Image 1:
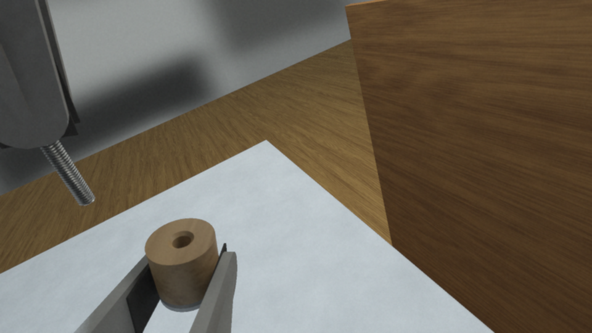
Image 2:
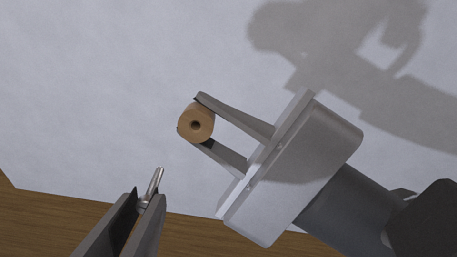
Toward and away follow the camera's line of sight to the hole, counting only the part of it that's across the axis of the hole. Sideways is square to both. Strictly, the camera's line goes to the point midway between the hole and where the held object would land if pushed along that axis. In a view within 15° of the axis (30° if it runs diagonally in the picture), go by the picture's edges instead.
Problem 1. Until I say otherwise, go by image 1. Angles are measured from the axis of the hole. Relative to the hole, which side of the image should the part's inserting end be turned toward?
Left
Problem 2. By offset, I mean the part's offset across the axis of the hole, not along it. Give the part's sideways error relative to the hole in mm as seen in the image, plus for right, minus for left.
-22 mm
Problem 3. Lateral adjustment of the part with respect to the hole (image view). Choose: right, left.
Right
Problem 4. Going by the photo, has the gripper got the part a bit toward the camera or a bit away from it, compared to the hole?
A bit away from the camera, 22 mm.
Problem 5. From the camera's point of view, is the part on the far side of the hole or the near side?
The far side
